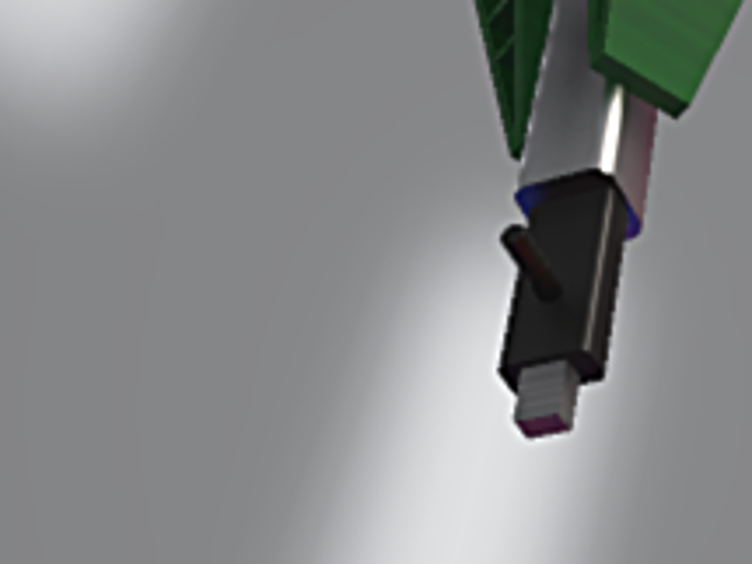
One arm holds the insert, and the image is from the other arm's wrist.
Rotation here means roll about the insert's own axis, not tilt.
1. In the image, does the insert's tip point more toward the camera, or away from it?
Toward

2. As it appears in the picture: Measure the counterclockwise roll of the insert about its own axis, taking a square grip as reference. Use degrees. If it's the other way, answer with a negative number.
-31
